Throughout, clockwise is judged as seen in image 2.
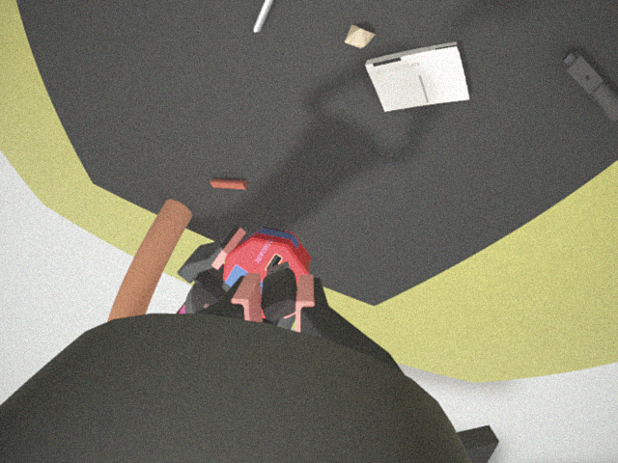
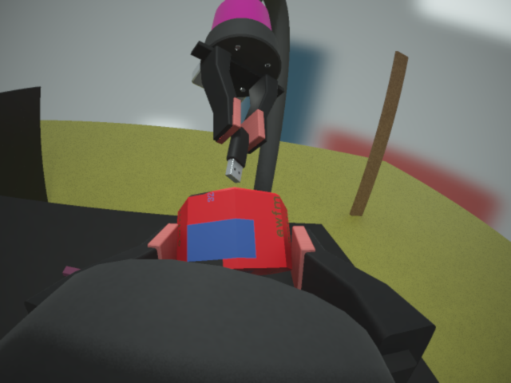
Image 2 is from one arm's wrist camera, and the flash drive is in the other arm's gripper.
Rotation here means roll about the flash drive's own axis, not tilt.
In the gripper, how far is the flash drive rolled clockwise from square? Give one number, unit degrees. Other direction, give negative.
+23

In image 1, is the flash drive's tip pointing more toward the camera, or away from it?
Away
